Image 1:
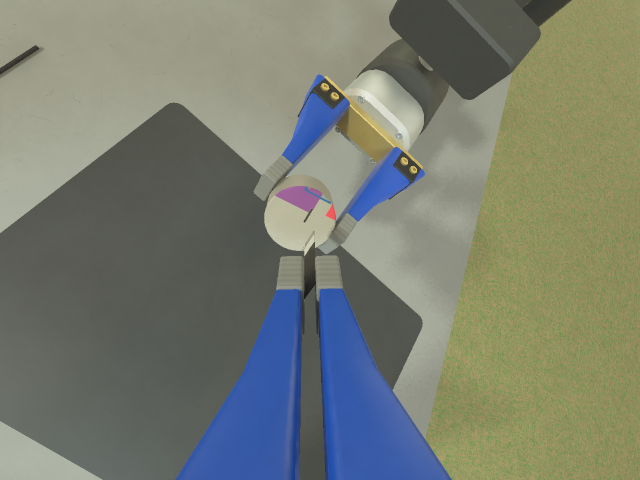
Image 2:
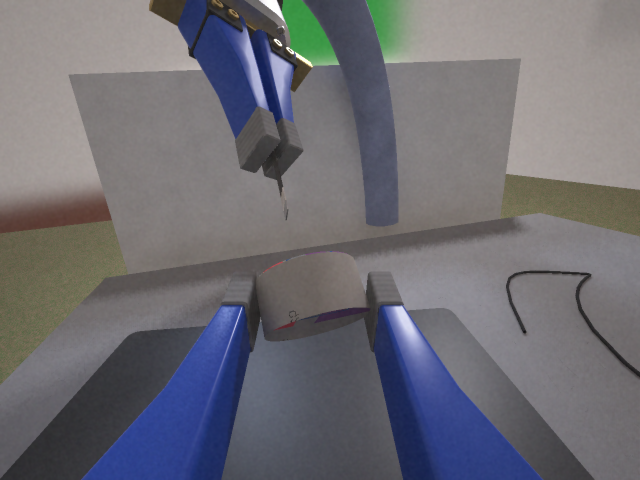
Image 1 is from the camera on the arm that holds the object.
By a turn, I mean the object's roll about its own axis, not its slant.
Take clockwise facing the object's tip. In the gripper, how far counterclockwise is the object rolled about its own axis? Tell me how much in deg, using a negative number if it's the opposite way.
30.2
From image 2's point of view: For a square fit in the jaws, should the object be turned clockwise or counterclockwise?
clockwise
